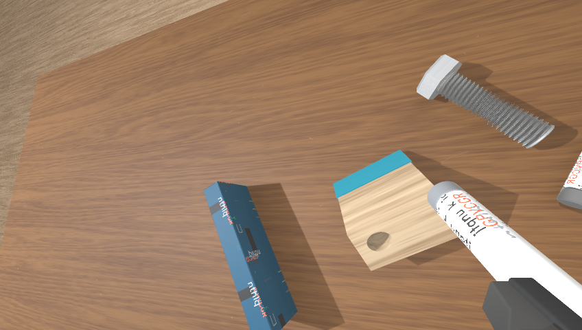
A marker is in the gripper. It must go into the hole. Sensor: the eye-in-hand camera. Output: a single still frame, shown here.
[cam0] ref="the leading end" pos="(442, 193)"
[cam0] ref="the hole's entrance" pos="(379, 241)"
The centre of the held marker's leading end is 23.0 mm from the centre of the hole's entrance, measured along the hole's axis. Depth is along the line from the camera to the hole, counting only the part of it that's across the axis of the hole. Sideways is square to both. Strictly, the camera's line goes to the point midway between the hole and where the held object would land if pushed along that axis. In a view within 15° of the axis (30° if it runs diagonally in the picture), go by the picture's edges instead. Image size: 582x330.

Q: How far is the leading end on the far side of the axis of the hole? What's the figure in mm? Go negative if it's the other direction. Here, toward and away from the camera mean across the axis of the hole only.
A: -33.0
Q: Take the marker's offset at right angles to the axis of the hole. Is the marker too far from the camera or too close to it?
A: Too close to the camera, by 33.0 mm.
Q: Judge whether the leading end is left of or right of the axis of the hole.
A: Right
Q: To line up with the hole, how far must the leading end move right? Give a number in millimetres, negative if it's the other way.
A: -41.4
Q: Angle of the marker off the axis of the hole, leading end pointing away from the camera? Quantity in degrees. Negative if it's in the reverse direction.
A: 0
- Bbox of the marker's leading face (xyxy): [428, 182, 456, 205]
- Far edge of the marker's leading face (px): (447, 203)
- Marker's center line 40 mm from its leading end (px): (510, 259)
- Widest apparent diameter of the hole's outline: 26 px
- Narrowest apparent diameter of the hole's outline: 19 px
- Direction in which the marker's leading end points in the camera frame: [0.03, -0.41, 0.91]
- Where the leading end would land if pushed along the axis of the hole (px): (420, 172)
